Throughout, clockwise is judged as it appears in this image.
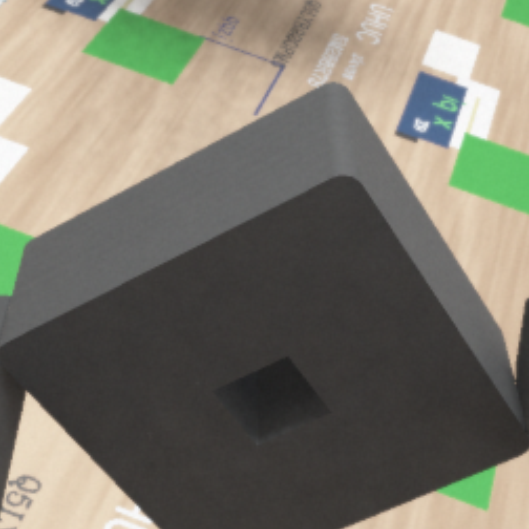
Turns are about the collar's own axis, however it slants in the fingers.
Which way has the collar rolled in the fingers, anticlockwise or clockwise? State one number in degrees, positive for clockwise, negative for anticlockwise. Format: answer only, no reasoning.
-31
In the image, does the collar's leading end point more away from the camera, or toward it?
Away
